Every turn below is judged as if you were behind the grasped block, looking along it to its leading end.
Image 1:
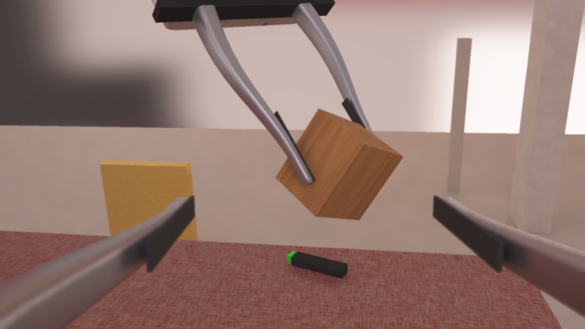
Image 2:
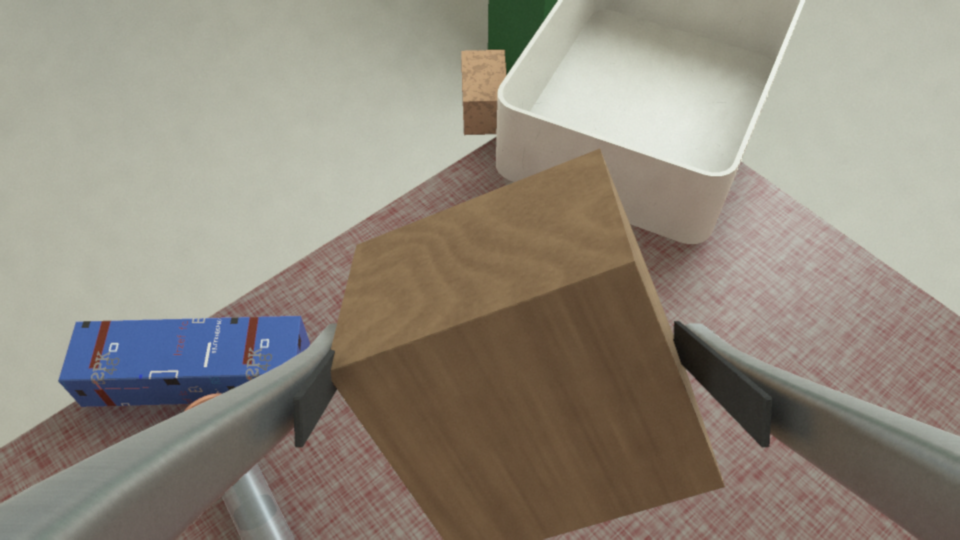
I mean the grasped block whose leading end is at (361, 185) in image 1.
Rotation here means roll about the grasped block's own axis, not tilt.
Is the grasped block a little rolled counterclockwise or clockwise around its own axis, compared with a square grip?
counterclockwise
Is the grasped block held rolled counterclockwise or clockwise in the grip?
counterclockwise
